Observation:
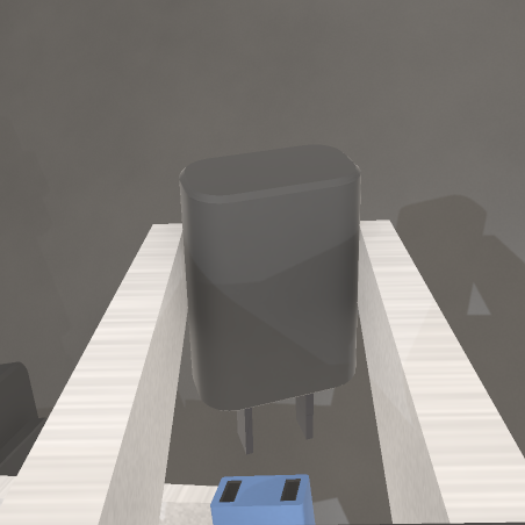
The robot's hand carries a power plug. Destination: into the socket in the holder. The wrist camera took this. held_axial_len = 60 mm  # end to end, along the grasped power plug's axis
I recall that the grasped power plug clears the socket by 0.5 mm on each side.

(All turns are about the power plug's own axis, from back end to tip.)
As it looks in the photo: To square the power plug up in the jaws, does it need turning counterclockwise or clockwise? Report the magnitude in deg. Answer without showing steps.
Clockwise, 18 deg
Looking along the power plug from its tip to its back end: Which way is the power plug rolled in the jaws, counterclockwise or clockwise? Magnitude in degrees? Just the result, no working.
Clockwise, 18 deg
